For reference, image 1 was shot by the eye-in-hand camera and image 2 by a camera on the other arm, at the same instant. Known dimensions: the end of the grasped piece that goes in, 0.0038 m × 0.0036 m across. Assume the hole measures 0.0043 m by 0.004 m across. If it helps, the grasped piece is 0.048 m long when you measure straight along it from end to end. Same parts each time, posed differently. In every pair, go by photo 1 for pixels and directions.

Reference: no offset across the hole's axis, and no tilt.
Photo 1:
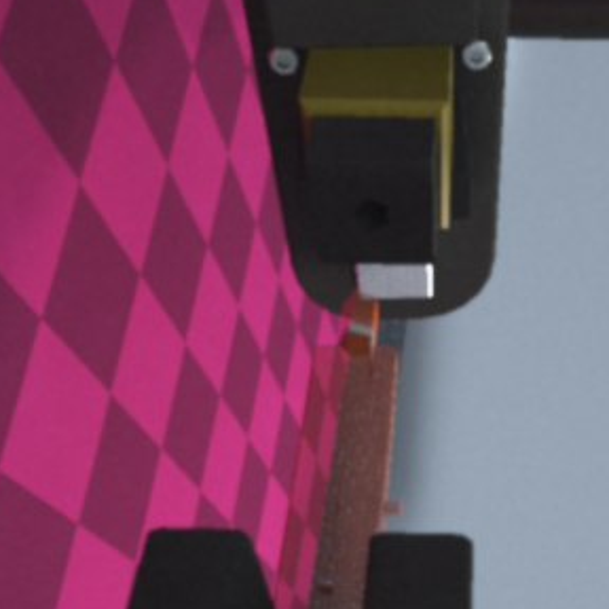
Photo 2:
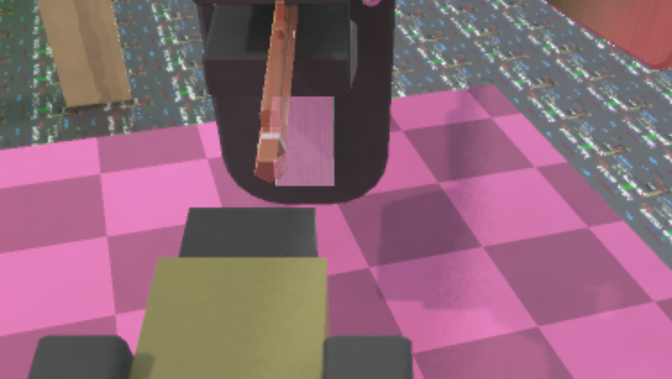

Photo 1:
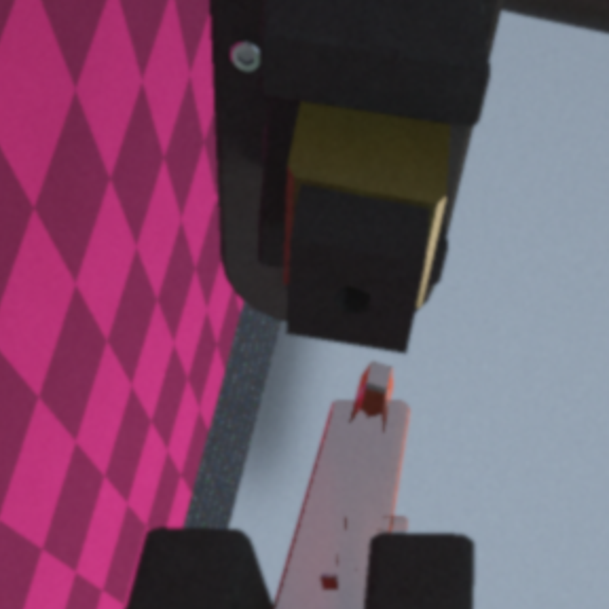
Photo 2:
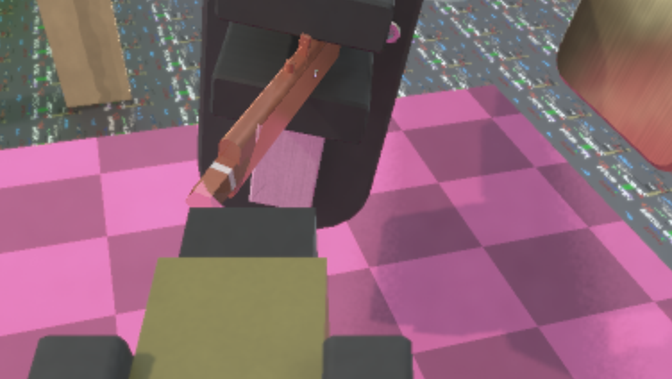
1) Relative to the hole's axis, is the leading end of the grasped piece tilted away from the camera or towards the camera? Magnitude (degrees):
Away, 18 degrees
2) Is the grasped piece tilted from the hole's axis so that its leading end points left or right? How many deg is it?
Right, 4 degrees
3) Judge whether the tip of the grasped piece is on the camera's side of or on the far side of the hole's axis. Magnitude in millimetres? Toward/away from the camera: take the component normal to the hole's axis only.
Far side, 7 mm

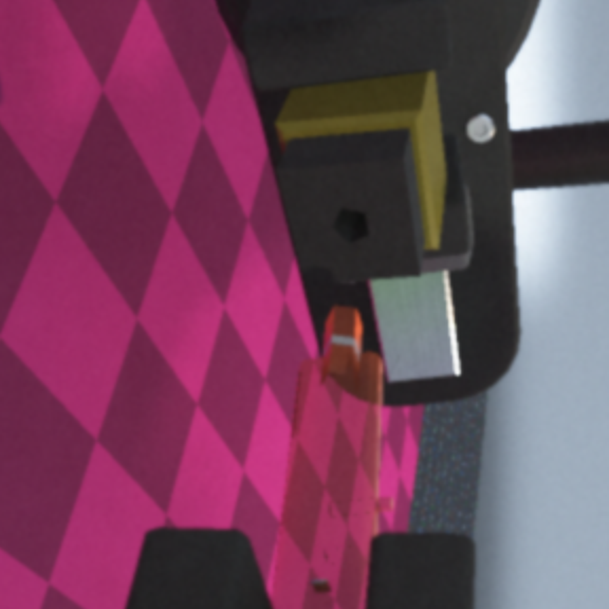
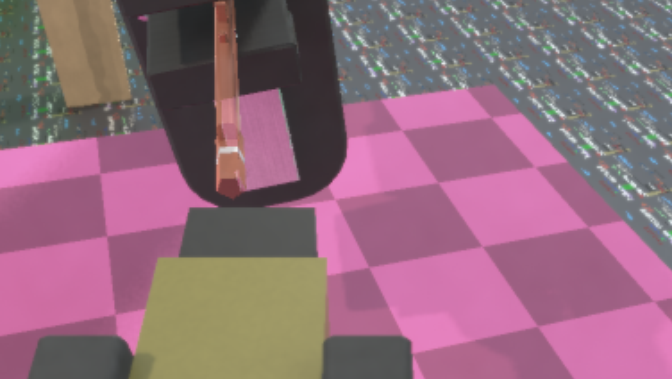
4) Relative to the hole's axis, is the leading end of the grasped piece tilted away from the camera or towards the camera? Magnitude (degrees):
Towards, 5 degrees
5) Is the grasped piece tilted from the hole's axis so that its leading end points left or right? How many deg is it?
Left, 6 degrees
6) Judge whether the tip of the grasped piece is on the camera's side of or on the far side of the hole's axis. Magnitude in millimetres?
Far side, 4 mm
